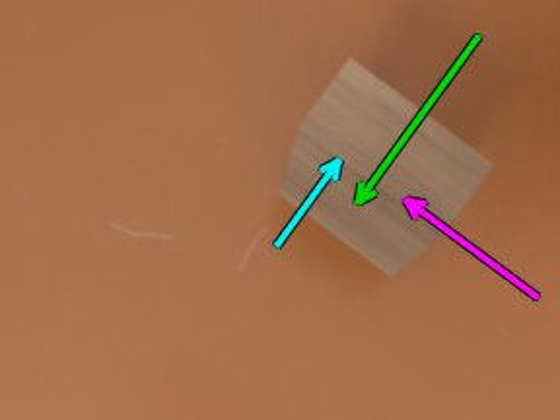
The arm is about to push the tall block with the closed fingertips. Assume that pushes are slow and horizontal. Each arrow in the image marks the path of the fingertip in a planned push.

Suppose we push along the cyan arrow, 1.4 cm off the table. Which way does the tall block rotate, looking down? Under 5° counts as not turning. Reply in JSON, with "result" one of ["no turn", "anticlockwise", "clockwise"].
{"result": "clockwise"}
